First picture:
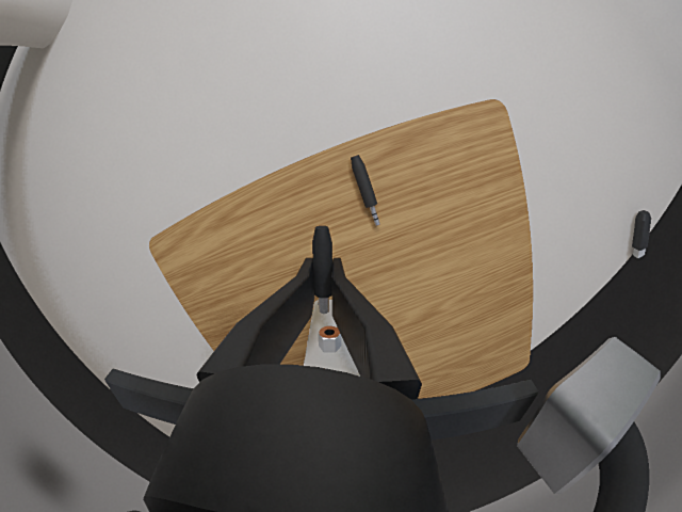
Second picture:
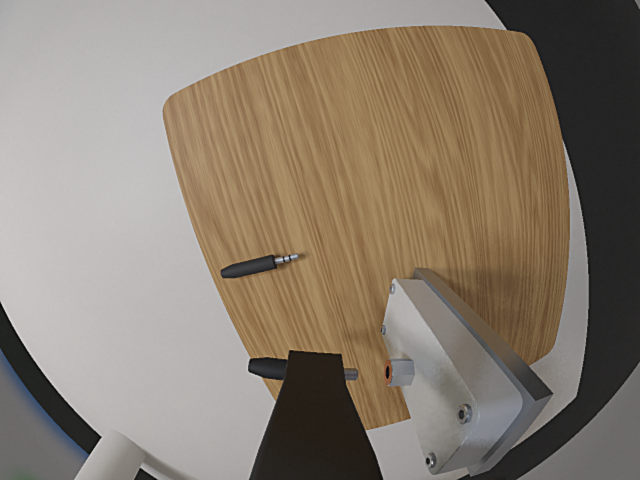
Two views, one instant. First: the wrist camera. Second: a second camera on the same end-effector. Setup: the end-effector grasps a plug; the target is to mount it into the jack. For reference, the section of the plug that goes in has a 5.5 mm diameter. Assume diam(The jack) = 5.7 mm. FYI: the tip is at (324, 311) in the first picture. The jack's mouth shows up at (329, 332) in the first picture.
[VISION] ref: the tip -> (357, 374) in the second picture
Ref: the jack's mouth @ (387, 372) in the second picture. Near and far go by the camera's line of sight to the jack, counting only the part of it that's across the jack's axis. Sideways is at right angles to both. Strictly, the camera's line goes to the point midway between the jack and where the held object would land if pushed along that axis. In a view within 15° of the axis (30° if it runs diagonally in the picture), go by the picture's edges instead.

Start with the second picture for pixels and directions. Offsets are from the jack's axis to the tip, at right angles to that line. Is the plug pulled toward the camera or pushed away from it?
pushed

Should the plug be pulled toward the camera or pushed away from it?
pulled

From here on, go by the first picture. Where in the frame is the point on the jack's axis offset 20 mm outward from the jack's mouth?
(328, 300)

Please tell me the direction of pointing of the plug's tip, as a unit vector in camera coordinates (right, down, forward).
[0.00, 0.92, 0.38]

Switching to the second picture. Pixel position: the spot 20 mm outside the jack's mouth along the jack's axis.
(340, 372)

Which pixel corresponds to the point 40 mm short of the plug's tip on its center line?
(261, 367)

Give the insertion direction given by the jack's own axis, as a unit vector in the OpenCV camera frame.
[1.00, 0.09, 0.02]

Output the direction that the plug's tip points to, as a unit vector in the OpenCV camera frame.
[1.00, 0.09, 0.02]

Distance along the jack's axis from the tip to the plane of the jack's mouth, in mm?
12.3 mm

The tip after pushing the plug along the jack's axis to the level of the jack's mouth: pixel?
(385, 374)

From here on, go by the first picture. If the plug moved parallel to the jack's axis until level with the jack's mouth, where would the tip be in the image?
(325, 330)
